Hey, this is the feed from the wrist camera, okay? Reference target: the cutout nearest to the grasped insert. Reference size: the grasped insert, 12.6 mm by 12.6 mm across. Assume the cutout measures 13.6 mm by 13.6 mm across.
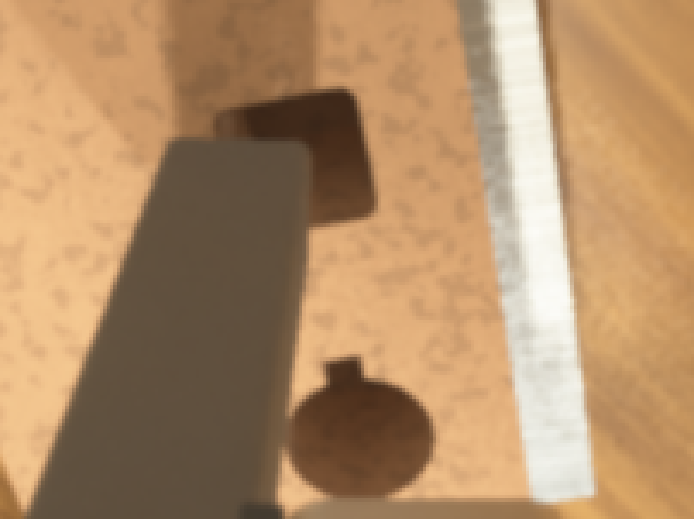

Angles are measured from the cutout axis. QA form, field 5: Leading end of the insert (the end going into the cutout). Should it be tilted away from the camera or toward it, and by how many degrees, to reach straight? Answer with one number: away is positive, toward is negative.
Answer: -6°
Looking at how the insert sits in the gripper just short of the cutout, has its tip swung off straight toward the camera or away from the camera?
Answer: Its tip has swung 6° away from the camera.
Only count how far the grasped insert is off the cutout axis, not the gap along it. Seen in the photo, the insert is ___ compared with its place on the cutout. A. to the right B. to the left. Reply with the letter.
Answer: B
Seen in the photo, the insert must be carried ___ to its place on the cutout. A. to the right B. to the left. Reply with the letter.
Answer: A
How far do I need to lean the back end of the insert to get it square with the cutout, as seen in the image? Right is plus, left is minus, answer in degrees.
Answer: 3°
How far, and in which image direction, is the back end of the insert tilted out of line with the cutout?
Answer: 3° to the left
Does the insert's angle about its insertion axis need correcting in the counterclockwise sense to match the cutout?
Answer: Yes.
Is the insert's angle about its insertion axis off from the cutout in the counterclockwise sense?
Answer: No.
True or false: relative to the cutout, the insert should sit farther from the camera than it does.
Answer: True
